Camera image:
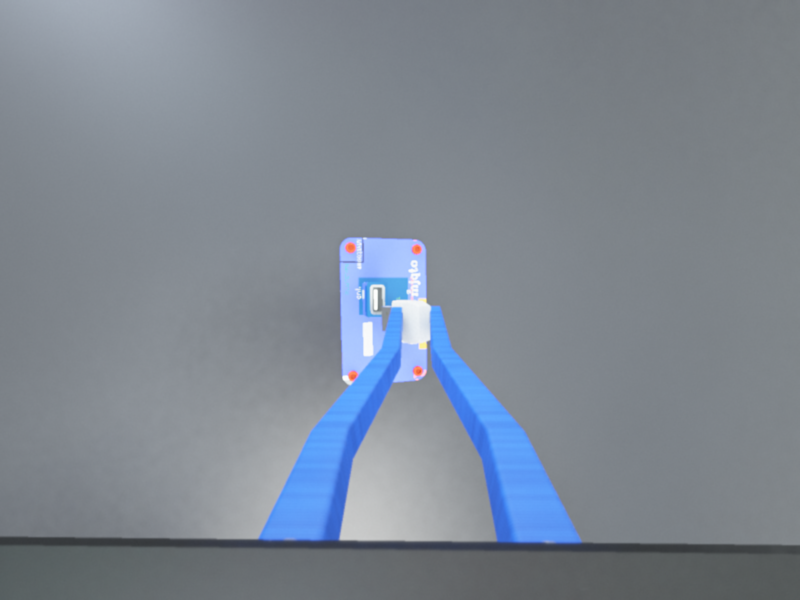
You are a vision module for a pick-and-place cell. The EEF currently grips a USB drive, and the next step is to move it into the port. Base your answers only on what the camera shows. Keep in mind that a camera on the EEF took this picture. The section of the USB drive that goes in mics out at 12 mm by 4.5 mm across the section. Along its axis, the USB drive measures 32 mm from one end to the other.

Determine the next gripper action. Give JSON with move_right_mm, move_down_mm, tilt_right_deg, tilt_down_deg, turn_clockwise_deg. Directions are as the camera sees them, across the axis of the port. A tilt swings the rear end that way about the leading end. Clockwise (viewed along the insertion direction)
{"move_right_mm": -2.5, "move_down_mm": -8.9, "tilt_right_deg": -18, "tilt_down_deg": 1, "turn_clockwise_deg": 0}

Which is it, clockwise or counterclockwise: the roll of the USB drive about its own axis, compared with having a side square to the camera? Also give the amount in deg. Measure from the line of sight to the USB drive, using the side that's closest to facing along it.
counterclockwise, 9°

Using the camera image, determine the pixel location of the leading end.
[385, 318]

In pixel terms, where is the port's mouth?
[377, 299]

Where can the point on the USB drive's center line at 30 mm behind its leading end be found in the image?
[422, 322]

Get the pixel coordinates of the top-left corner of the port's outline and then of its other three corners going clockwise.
[372, 287], [382, 286], [382, 312], [372, 312]

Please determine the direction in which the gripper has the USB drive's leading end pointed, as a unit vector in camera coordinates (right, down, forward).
[-0.55, -0.03, 0.84]

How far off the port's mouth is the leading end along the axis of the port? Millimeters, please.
Can't tell exactly from nearly end-on: roughly 0 to 16 mm. A side view would settle it.

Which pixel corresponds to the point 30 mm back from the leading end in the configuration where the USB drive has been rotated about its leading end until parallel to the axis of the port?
[400, 324]

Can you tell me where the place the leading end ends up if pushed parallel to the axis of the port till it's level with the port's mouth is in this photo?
[382, 317]
